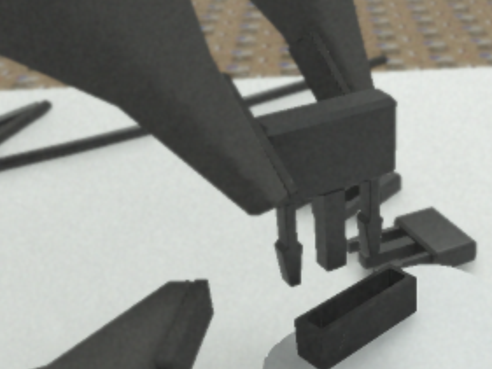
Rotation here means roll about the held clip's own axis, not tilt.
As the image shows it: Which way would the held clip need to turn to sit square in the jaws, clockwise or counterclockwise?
counterclockwise

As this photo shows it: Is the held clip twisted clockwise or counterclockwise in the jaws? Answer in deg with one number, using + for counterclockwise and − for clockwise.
-26.9

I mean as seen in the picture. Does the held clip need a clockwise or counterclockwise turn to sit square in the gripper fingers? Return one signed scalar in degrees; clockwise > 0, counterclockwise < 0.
-26.9
